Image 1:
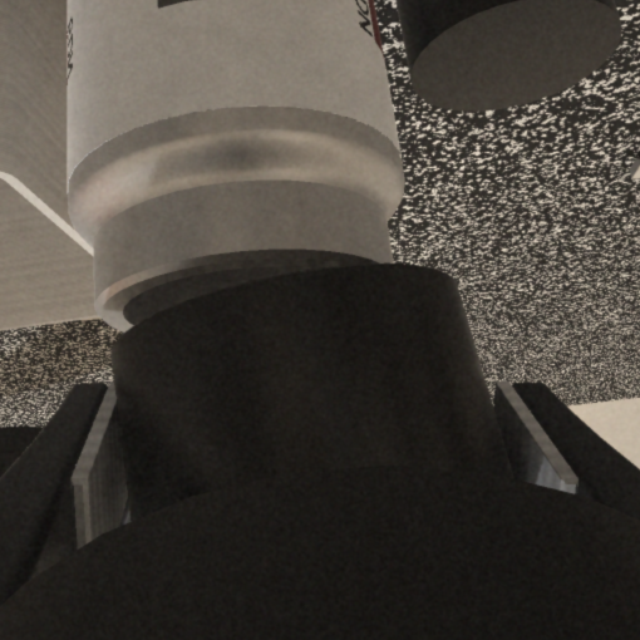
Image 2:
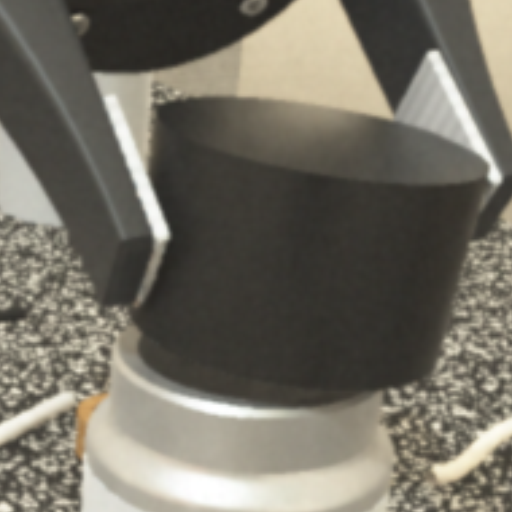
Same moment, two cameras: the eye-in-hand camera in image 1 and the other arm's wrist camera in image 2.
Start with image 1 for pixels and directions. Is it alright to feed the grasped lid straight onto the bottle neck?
No. Swing the grasped lid's rear end 5 degrees left, pivoting on its leading end. Move the grasped lid 5.2 mm left. Then guide it straight on.
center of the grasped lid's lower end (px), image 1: (285, 326)
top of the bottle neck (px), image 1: (247, 306)
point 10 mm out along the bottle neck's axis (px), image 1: (253, 375)
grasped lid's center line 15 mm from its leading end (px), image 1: (306, 431)
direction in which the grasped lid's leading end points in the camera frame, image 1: [-0.18, -0.91, 0.37]
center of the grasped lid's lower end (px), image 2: (280, 329)
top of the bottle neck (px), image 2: (249, 352)
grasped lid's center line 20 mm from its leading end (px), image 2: (306, 205)
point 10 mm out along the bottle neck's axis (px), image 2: (255, 292)
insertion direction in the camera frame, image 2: [-0.04, 0.86, 0.52]
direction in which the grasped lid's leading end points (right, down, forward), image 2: [-0.13, 0.87, 0.48]
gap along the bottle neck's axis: 3.4 mm
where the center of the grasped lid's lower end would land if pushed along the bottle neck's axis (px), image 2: (278, 349)
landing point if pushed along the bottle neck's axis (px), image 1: (282, 303)
